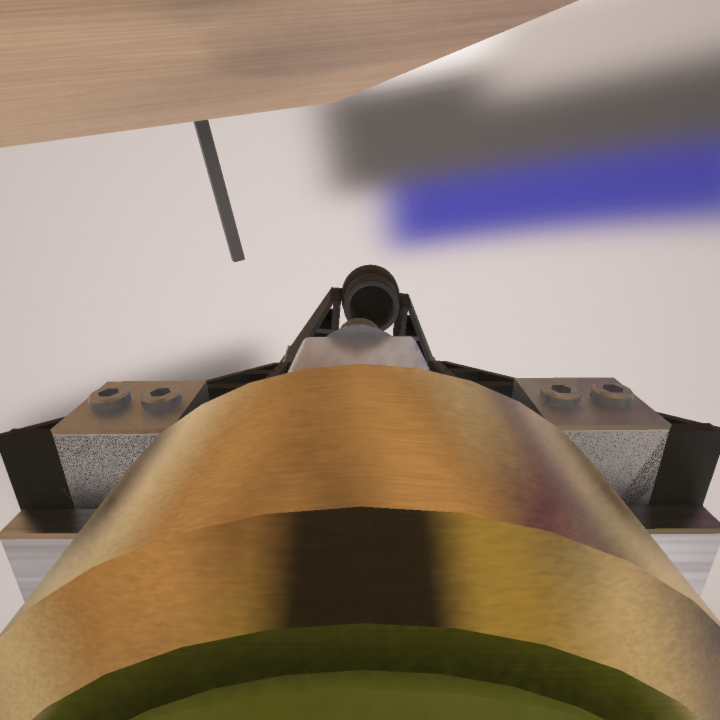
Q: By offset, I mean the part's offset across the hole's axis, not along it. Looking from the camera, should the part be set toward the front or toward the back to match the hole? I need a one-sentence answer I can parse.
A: It should be set toward the front.
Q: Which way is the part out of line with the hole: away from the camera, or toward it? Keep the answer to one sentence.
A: It is out of line away from the camera.
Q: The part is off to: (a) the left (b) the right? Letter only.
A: a
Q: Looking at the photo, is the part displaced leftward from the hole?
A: Yes
